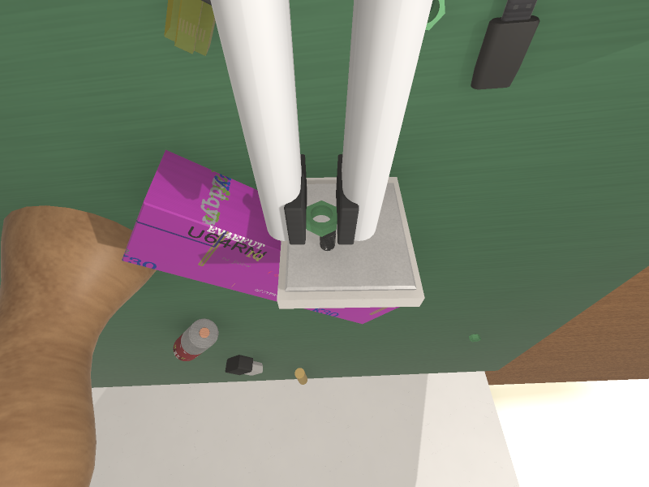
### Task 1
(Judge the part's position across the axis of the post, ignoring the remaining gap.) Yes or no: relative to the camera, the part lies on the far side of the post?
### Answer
No
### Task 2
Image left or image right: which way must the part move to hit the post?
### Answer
Image right
